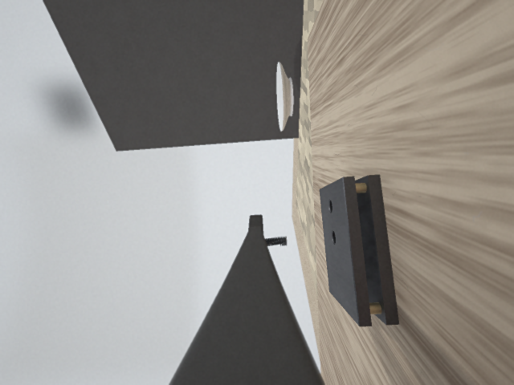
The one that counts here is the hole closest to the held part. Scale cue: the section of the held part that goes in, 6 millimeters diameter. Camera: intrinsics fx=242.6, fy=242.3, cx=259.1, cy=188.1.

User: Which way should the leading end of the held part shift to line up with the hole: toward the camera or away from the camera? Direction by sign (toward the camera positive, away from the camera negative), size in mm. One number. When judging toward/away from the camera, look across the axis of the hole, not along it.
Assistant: +0.5
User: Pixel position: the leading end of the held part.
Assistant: (286, 240)
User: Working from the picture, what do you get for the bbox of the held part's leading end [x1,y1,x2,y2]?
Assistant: [286, 235, 287, 246]
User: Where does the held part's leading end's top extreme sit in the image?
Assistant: (286, 235)
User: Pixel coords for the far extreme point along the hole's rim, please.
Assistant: (331, 237)
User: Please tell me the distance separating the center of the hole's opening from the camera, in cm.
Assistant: 15.0 cm
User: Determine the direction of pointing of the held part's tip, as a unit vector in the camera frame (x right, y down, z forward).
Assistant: [1.00, -0.07, -0.02]
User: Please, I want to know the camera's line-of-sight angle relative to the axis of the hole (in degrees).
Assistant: 75°
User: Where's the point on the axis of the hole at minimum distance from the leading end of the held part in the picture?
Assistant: (286, 240)
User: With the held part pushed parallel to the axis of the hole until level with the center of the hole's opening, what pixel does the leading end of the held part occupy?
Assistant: (333, 237)
